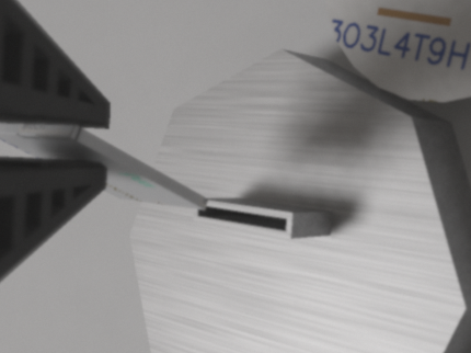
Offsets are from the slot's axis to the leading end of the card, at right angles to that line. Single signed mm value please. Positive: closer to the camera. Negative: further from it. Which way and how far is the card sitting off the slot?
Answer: -6.0
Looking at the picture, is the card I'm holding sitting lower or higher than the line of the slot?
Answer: higher
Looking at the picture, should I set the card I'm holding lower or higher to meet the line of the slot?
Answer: lower
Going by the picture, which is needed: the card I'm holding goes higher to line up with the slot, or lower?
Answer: lower
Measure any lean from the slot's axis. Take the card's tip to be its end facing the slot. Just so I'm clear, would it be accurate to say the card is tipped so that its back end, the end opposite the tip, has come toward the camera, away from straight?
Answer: Yes
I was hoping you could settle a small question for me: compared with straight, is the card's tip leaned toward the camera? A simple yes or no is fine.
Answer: No
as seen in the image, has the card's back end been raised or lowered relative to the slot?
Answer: it's been raised.
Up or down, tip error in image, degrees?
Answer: Down 21.0°
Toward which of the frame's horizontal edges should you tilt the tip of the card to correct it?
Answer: Toward the top edge
